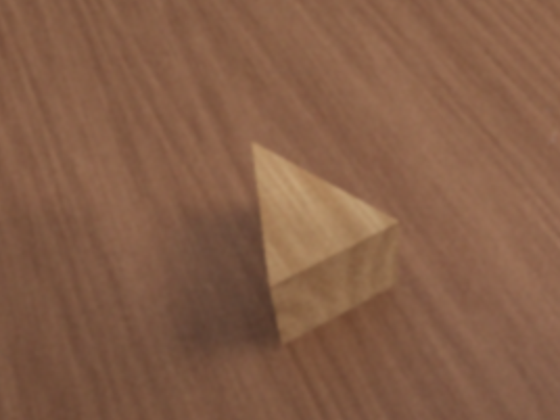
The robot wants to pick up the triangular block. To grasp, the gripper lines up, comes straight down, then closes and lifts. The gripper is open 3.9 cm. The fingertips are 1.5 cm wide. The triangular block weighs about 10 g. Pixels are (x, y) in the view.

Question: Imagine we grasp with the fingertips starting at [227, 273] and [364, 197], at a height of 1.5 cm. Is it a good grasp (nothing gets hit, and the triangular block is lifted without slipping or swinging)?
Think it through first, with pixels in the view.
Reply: Way in: clear.
The fingers overlap it by 0.9 cm from their tips.
Width at the pads: 2.5 cm
Once gripped, the pads press on it about 20° from head-on.
Weight: about 10 g
Center of mass: [310, 245], 0.2 cm horizontally from the middle of where it's gripped
The pads can hold that.
Answer: Yes.
